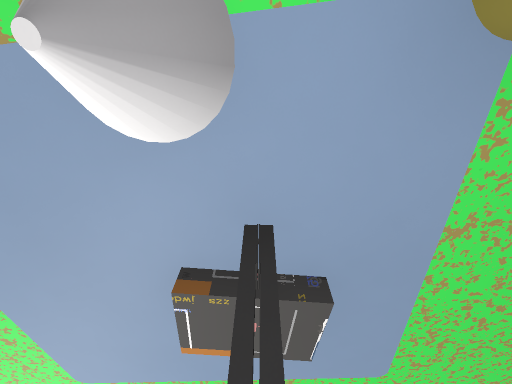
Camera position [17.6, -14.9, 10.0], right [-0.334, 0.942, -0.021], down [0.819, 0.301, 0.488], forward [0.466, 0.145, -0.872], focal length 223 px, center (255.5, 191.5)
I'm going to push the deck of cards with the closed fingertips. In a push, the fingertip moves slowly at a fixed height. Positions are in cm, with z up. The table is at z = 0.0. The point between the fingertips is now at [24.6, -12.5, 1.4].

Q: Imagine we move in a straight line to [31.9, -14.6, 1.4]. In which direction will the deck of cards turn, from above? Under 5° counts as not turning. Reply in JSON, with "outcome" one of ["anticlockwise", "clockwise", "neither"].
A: {"outcome": "anticlockwise"}

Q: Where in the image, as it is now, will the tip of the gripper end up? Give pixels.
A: [187, 311]

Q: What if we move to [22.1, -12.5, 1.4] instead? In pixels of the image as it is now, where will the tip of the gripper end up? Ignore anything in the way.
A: [277, 195]

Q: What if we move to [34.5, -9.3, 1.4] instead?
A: [252, 347]
